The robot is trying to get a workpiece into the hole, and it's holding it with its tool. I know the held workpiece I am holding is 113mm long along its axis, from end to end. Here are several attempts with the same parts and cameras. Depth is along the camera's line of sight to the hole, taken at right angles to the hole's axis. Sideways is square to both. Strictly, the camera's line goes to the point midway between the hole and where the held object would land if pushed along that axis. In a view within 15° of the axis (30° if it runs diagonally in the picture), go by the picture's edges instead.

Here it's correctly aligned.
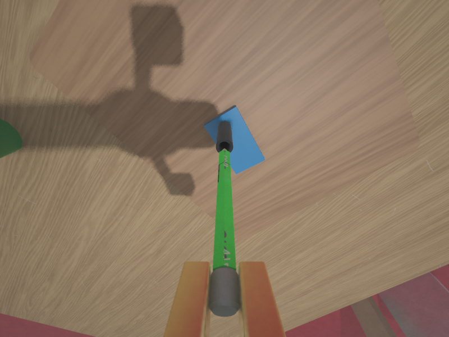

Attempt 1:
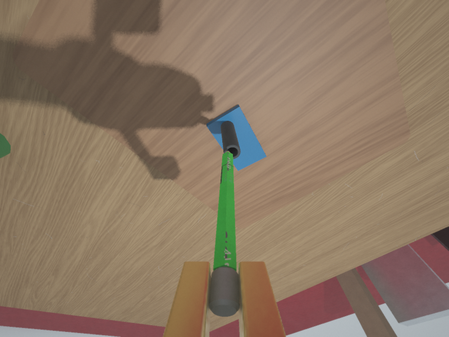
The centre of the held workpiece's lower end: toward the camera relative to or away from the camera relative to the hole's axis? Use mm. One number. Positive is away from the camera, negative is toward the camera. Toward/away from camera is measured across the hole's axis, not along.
-4
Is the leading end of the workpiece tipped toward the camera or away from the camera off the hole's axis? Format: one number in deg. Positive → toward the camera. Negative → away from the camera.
-8

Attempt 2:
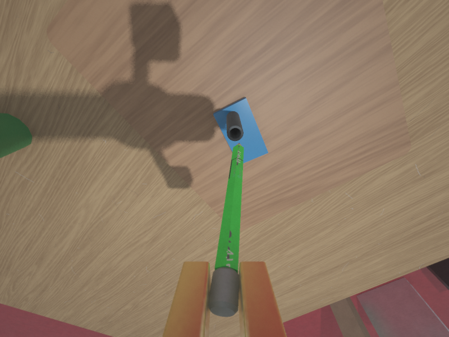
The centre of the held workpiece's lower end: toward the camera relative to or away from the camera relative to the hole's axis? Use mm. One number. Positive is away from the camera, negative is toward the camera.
3
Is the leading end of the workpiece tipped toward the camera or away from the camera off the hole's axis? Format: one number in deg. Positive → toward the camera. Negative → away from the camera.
2

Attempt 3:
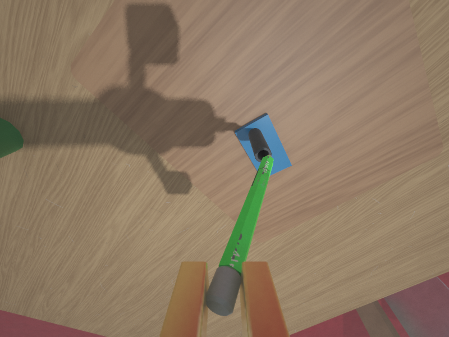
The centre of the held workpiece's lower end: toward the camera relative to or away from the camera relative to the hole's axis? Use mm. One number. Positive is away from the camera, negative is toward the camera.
-4
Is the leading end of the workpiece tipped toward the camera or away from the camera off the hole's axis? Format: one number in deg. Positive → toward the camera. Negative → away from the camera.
-11

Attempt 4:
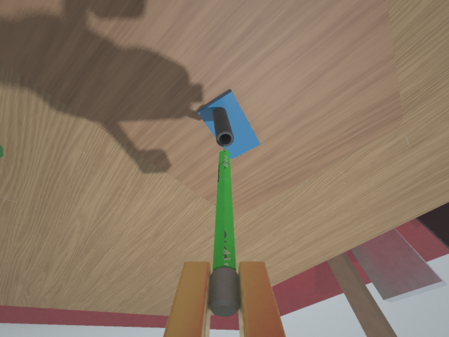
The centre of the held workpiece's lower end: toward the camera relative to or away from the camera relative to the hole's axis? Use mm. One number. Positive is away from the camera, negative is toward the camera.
6
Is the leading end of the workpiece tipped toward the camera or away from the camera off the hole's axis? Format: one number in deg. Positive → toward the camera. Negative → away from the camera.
-10

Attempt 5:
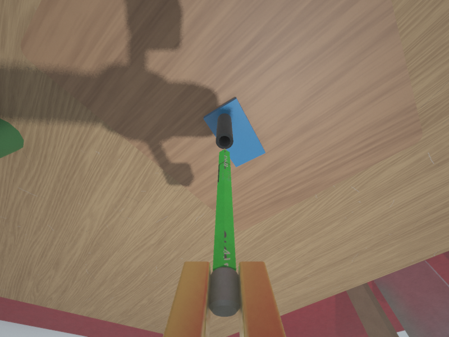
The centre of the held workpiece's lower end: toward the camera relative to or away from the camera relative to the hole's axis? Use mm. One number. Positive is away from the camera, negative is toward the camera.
5
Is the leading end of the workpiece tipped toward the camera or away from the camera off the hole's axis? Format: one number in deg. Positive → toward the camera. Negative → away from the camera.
-3

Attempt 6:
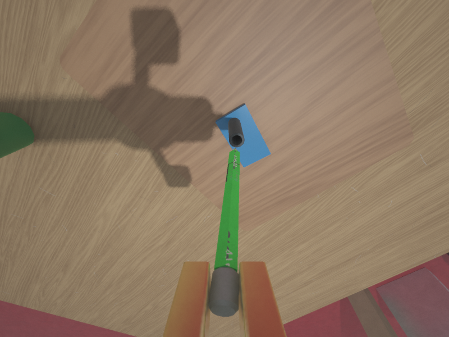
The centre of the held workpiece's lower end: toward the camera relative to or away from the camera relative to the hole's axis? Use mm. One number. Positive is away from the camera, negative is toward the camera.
-3

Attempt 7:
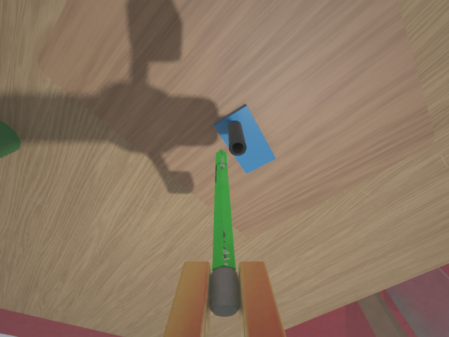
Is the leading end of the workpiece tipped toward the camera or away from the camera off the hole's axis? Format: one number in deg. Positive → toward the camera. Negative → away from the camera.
-1
